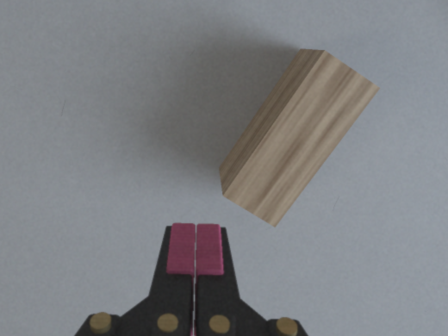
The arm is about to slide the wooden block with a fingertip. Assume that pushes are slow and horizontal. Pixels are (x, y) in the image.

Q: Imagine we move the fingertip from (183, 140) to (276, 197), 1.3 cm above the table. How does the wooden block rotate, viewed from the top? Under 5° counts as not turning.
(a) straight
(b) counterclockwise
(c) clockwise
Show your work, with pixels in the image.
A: In the image, it goes mostly right.
The center of mass is at (288, 133). Projected to the push's height, it's at (284, 129).
The push's line passes below the center of mass.
Pushing right, below the center of mass, turns it counterclockwise.
Answer: b
